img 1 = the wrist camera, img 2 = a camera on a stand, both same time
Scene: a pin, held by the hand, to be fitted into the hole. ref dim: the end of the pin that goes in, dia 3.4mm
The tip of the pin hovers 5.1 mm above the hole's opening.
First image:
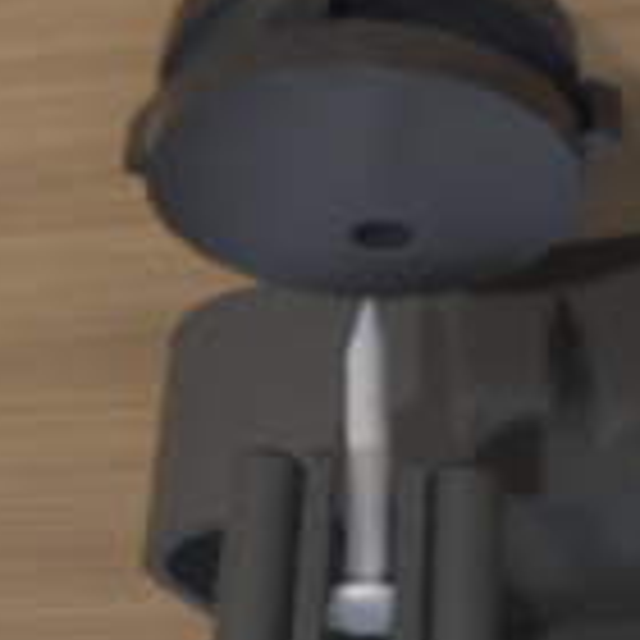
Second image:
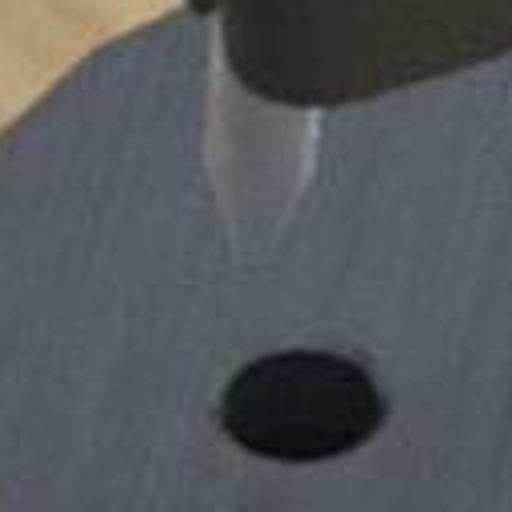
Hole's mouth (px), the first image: [383, 239]
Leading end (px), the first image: [369, 300]
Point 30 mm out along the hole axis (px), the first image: [367, 602]
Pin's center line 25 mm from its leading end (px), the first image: [369, 599]
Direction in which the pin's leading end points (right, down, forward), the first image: [0.00, -0.82, 0.57]
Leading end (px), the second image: [250, 275]
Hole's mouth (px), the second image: [299, 398]
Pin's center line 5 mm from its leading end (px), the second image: [259, 161]
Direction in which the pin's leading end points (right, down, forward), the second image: [-0.11, 0.65, 0.75]
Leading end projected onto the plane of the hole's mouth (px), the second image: [256, 389]
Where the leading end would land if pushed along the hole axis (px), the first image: [371, 245]
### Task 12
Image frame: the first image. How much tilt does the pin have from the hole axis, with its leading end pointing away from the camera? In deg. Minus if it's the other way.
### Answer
4
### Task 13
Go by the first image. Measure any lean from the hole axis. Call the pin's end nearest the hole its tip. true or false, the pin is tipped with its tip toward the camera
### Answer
false
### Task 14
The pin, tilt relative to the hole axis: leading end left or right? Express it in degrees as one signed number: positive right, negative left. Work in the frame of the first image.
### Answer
-2
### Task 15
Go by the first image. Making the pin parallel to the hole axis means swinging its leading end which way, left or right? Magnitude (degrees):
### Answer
Right, 2°
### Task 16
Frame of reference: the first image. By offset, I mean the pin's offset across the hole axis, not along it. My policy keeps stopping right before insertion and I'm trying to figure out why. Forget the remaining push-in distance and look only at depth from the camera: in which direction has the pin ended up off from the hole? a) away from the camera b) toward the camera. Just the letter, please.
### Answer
a
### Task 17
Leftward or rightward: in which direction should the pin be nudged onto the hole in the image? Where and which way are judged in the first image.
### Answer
Rightward
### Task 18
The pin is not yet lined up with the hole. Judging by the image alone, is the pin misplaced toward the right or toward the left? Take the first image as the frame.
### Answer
Toward the left
